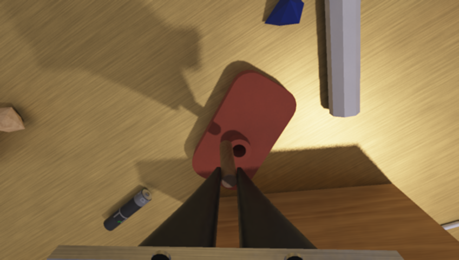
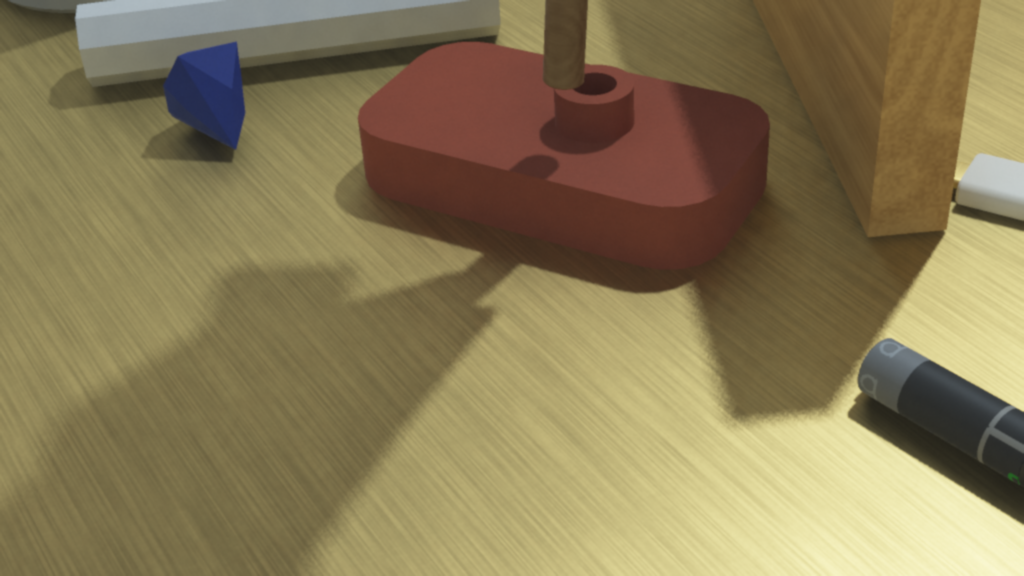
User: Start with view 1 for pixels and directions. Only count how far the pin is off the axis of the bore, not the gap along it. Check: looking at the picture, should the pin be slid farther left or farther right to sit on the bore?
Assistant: Farther right
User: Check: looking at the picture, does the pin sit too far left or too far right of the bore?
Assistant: Too far left
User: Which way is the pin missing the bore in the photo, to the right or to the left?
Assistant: It's missing it to the left.
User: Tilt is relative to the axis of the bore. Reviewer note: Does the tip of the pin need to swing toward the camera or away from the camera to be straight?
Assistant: The tip needs to swing 4° away from the camera.
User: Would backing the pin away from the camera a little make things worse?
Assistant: No
